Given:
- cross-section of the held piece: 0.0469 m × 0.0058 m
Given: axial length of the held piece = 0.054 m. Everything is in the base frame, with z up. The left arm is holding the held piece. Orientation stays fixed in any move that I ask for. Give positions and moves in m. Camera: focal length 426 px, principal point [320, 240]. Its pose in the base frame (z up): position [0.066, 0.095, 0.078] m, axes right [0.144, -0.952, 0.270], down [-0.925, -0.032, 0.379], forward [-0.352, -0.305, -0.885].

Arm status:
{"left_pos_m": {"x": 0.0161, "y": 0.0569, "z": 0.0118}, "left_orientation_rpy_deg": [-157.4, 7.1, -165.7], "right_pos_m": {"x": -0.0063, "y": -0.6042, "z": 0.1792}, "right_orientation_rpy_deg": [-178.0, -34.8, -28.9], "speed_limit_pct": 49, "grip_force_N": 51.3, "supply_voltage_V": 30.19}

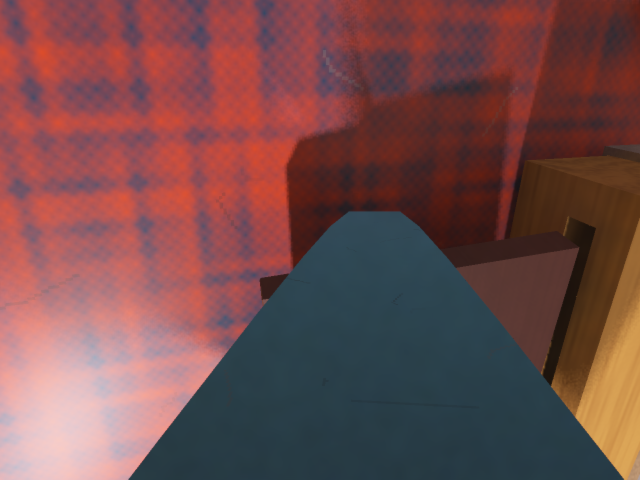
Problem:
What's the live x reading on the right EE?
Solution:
-0.0063
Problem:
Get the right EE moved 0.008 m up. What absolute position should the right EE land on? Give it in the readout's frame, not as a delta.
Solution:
{"x": -0.0063, "y": -0.6042, "z": 0.1872}
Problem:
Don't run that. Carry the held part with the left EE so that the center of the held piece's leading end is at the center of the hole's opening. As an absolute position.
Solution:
{"x": 0.0171, "y": 0.0532, "z": 0.0107}
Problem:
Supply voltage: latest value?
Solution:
30.19 V
